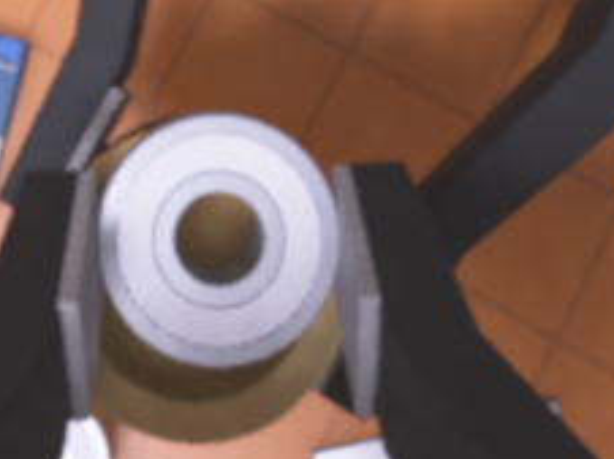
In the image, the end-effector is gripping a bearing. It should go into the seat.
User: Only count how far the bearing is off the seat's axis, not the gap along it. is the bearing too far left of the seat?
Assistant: no

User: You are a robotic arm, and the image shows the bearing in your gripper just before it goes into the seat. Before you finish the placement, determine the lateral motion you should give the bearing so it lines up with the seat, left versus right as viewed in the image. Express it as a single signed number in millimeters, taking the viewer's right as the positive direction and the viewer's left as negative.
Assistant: -2.4 mm

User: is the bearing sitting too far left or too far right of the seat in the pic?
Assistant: too far right

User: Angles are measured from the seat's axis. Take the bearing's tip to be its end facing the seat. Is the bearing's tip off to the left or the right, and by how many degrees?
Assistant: The left, 4°

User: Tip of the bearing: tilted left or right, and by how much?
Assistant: Left by 4°

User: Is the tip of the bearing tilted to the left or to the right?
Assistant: The tip is tilted to the left.

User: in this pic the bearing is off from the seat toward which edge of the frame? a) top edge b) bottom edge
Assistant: a

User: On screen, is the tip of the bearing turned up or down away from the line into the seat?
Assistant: up

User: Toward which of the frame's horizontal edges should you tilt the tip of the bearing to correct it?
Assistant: Toward the bottom edge

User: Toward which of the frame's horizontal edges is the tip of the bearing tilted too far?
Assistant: Toward the top edge
